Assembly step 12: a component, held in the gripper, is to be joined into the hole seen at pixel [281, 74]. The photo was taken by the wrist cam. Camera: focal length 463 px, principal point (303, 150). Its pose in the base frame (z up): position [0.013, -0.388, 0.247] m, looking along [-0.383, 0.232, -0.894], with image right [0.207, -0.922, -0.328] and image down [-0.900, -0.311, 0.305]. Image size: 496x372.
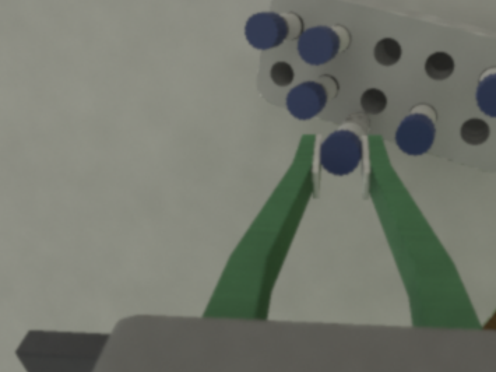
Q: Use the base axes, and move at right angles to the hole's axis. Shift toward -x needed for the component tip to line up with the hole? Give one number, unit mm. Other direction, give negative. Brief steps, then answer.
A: Move to the right ≈ -39.0 mm, along [0.22, -0.98, 0.00]
Move toward the bottom of the picture ≈ -21.3 mm, along [-0.98, -0.22, 0.00]
x: -39.0 × 0.22 + -21.3 × -0.98 = 12.3 mm
Answer: -12.3
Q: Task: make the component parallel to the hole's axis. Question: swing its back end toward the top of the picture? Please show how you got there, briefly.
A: Tip at (358, 123)
50 mm back along its center line: (344, 147)
If it were straight, that would be at (328, 157)
The difference has a component of 10.7 px toward the top of the picture
At about 2.52 px/mm, that's 10.7 / 2.52 = 4.2 mm
Its back end leans asin(4.2 / 50) = 5° that way, so its tip points toward the bottom of the picture
Answer: no
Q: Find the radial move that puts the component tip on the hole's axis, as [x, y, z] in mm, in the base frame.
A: [12.2, 42.7, 0.0]
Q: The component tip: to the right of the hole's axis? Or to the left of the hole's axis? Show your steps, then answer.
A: Tip at (358, 123), hole at (281, 74)
Gap along the axis ≈ 0.9 mm
Pushed straight in, it lands at (358, 123)
Its miss has a component of 77.4 px to the right
Scale that way ≈ 1.98 px/mm
Offset = 77.4 / 1.98 = 39.1 mm
Answer: right
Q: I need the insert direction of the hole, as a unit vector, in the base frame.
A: [0.00, 0.00, -1.00]
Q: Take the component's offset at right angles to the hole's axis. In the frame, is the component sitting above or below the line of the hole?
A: Below
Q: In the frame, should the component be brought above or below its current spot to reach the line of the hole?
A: Above
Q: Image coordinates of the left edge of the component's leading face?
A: (347, 122)
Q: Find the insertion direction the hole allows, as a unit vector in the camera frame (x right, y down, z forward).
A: [0.33, -0.31, 0.89]
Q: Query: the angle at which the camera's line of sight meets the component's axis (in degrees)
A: 12 degrees
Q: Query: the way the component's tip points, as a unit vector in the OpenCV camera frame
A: [0.22, -0.23, 0.95]
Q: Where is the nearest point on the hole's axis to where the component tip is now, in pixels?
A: (281, 74)
